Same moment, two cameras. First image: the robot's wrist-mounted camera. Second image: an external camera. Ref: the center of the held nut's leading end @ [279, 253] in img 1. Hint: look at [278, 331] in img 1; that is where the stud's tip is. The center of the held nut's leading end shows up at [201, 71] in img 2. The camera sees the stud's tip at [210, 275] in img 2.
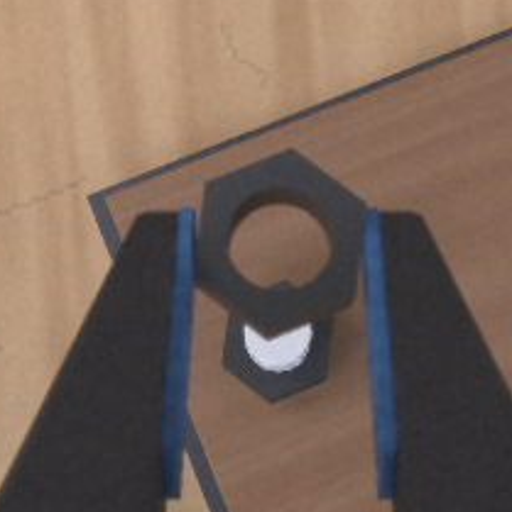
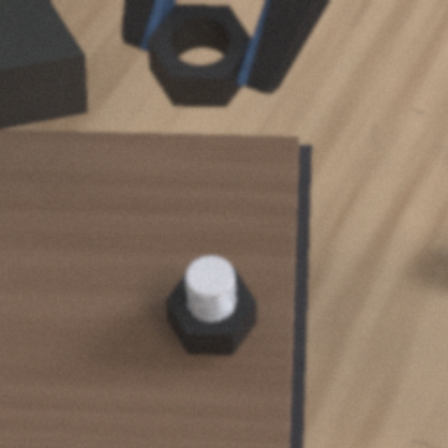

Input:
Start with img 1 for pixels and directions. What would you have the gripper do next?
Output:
It's lined up and straight, so push it straight on.
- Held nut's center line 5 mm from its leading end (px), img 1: [279, 242]
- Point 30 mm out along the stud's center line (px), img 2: [205, 162]
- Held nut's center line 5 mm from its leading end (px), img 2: [200, 48]
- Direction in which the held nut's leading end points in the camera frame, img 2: [0.02, 0.46, 0.89]
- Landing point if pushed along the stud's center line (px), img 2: [210, 275]
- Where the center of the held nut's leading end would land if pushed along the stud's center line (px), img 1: [278, 331]
